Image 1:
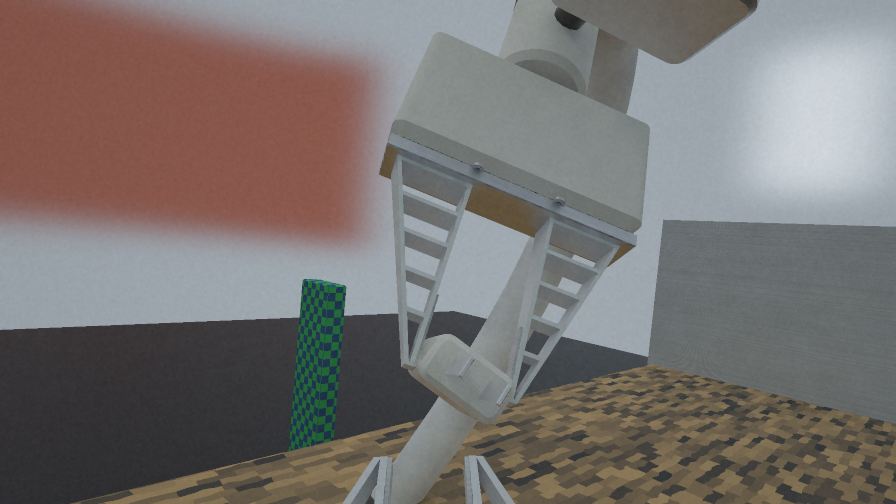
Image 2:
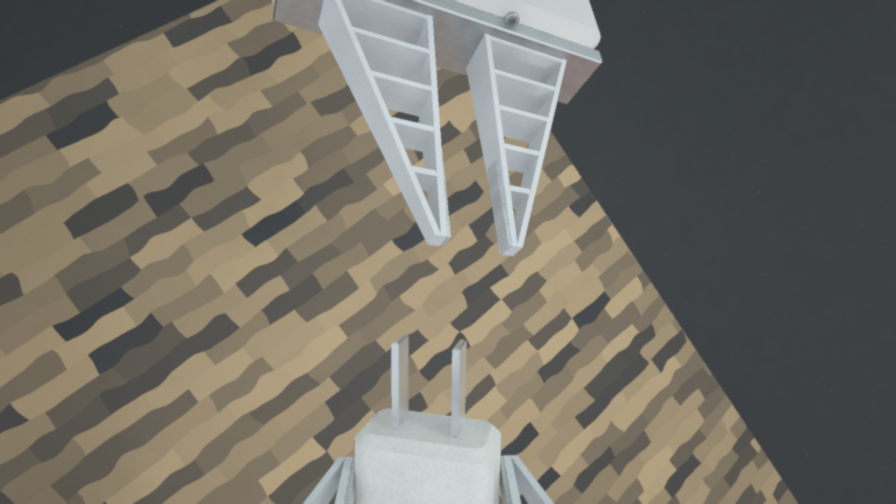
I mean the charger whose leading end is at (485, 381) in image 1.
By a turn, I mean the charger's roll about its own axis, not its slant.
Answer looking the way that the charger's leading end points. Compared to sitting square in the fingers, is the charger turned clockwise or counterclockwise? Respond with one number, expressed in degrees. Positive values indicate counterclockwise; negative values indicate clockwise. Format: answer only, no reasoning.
16.3
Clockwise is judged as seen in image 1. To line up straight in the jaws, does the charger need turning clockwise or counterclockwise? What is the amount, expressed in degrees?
counterclockwise, 16.3°
